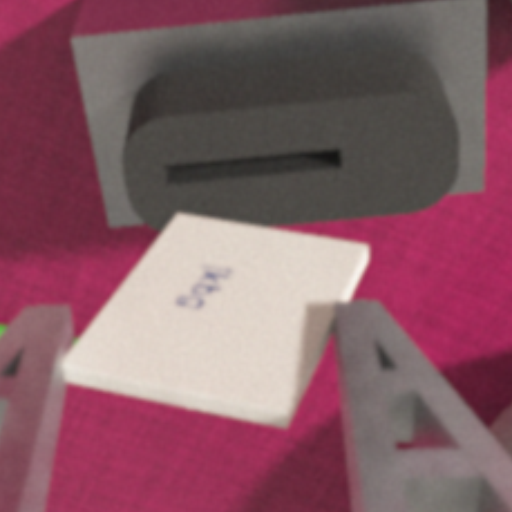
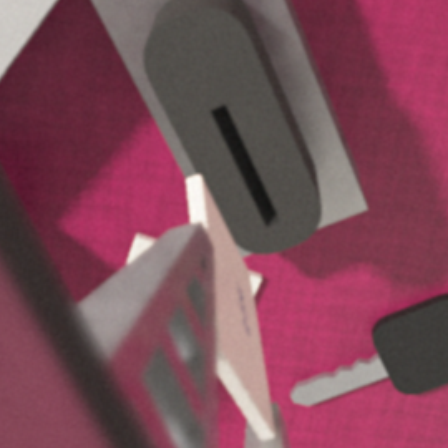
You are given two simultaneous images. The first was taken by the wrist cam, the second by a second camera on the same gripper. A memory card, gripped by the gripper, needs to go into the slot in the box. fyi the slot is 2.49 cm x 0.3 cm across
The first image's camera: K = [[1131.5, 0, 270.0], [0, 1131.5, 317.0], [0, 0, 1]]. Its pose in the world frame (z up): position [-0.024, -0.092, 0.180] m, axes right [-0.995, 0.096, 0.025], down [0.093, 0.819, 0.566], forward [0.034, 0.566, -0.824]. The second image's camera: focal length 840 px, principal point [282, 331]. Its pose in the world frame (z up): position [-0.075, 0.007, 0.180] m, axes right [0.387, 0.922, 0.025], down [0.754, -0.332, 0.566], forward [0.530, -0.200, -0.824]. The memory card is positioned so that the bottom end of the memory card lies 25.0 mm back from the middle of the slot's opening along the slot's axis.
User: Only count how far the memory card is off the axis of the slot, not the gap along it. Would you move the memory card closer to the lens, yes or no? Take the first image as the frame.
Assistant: No
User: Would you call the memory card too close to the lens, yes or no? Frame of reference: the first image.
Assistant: Yes
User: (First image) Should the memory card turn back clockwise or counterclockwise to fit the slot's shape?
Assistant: counterclockwise
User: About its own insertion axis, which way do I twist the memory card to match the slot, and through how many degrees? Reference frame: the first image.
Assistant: Counterclockwise, through 5 degrees.
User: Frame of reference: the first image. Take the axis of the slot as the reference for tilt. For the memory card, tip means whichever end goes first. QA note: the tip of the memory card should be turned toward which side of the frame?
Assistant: Left
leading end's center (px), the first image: [271, 235]
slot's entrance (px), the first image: [253, 166]
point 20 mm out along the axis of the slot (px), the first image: [255, 239]
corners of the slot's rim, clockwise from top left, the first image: [163, 165], [340, 148], [342, 167], [166, 185]
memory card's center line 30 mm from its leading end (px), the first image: [177, 384]
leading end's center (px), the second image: [220, 229]
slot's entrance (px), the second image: [246, 168]
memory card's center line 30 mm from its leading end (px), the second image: [242, 388]
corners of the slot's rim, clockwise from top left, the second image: [209, 110], [225, 104], [281, 222], [266, 227]
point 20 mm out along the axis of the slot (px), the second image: [245, 218]
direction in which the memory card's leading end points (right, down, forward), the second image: [-0.14, -0.79, 0.59]
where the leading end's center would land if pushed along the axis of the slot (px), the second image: [225, 164]
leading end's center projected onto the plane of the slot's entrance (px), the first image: [266, 144]
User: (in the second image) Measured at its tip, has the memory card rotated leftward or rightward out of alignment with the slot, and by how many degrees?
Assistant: Leftward, 8°
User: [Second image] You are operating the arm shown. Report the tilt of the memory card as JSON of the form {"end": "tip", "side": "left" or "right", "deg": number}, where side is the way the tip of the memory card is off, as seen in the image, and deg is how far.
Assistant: {"end": "tip", "side": "left", "deg": 8}
